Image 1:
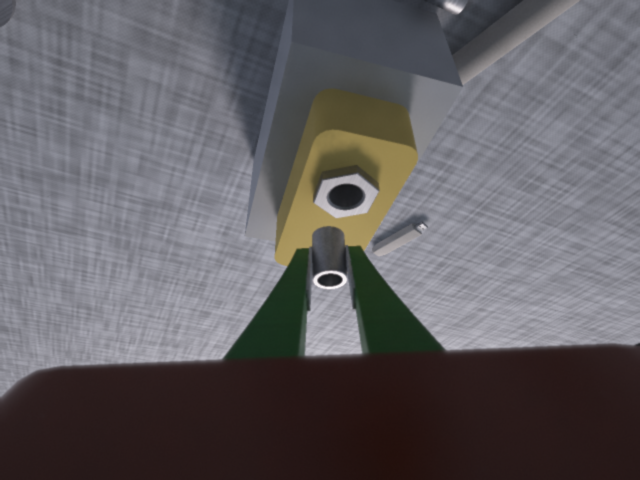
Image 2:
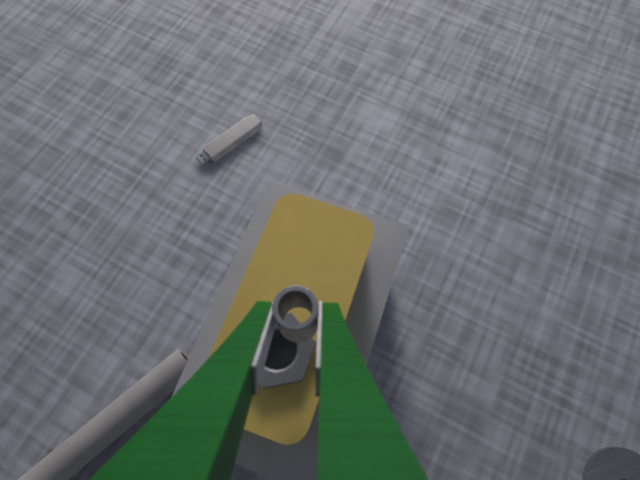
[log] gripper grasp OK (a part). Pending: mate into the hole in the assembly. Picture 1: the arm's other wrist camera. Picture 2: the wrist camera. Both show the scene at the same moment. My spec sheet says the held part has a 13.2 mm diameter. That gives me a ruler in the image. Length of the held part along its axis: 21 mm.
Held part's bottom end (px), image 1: (328, 236)
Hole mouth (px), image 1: (346, 197)
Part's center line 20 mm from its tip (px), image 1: (330, 278)
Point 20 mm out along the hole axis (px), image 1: (348, 235)
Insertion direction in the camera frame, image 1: [-0.01, -0.79, 0.62]
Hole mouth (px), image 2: (276, 348)
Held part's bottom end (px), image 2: (298, 322)
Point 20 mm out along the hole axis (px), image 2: (271, 340)
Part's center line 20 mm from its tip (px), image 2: (295, 307)
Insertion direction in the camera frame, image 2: [-0.01, 0.36, 0.93]
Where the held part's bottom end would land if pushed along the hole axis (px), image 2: (300, 330)
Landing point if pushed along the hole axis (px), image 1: (327, 209)
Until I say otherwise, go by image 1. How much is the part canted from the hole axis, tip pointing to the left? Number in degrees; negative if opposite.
1
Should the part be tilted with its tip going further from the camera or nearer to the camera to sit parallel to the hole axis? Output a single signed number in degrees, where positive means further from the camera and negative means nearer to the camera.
1
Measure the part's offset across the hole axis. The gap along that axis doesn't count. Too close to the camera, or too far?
Too far.
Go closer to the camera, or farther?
Closer.
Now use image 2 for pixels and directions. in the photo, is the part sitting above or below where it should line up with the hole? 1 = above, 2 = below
1
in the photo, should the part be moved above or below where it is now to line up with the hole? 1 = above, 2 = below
2
